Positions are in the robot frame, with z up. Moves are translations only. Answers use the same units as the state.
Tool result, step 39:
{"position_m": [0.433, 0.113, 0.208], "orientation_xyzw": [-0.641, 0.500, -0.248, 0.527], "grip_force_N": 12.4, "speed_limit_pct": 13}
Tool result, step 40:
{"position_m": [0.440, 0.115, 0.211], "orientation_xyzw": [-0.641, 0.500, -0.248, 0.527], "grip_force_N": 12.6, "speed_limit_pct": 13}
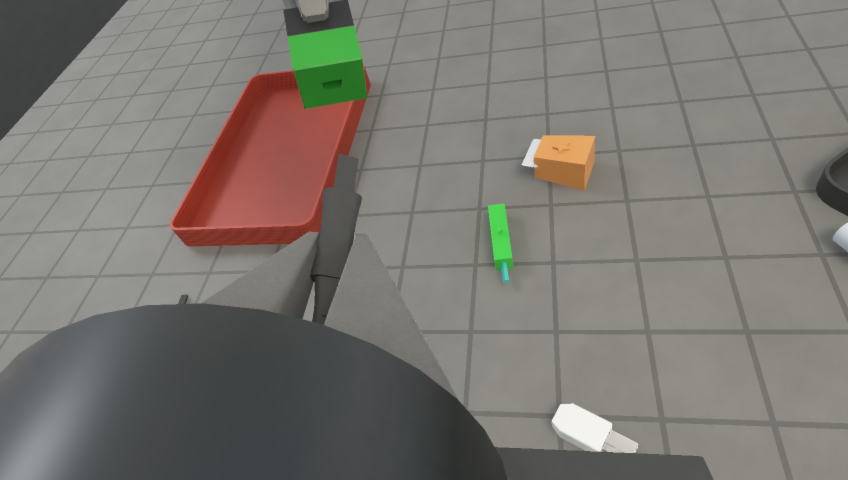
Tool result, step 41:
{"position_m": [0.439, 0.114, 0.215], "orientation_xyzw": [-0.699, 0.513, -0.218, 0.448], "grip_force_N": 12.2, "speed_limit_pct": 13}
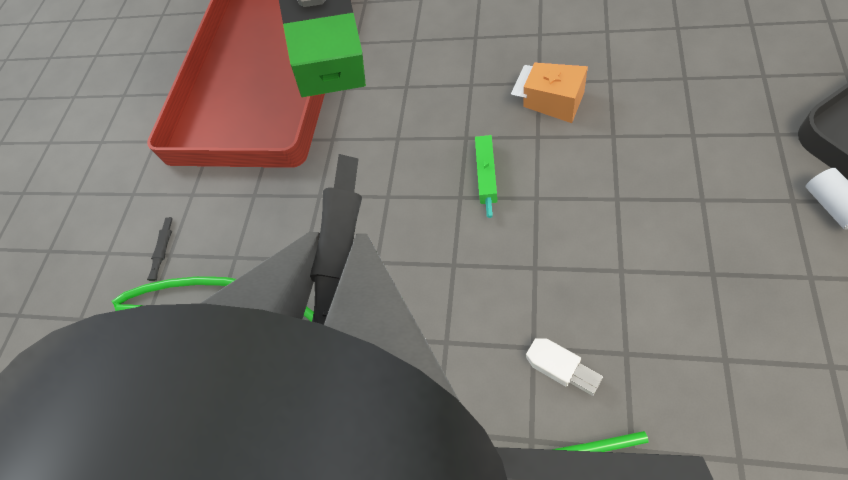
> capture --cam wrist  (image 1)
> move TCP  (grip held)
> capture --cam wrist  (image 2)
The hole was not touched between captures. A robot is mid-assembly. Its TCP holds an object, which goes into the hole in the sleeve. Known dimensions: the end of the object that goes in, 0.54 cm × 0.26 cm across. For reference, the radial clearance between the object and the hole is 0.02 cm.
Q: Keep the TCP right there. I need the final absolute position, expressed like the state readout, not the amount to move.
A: [0.439, 0.114, 0.215]
